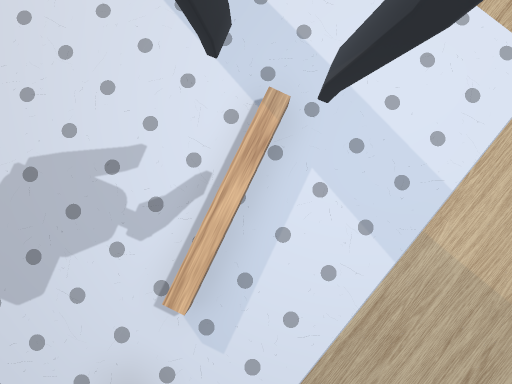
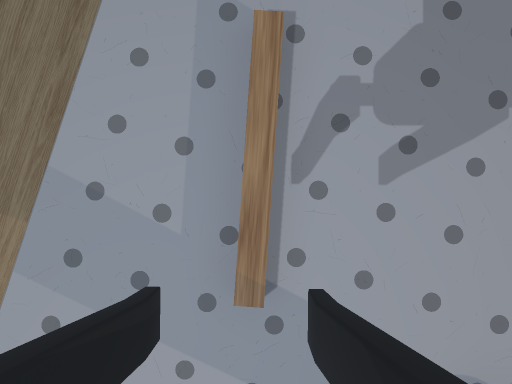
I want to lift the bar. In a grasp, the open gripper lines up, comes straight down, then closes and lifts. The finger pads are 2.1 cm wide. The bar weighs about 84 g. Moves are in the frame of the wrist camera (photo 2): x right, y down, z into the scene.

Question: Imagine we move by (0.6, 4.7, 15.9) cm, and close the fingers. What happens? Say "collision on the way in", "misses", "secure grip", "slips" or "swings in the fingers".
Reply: secure grip

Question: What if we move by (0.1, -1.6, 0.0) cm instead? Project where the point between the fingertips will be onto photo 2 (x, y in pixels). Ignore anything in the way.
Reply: (236, 272)

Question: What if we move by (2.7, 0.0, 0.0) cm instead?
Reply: (306, 315)
